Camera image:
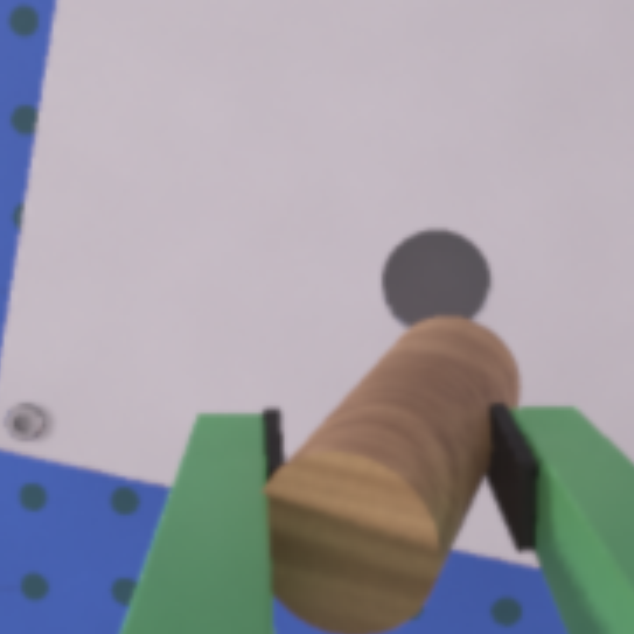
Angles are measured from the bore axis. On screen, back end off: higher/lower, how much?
Lower, 3°
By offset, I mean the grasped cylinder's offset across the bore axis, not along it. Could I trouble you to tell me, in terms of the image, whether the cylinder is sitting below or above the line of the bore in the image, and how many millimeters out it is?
Below, 3 mm
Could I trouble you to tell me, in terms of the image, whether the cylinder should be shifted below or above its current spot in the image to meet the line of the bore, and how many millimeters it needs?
Above, 3 mm
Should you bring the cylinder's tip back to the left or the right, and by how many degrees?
The left, 12°
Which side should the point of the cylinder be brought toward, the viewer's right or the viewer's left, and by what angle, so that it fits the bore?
The viewer's left, 12°
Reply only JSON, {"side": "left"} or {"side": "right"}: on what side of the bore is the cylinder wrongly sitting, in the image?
{"side": "right"}
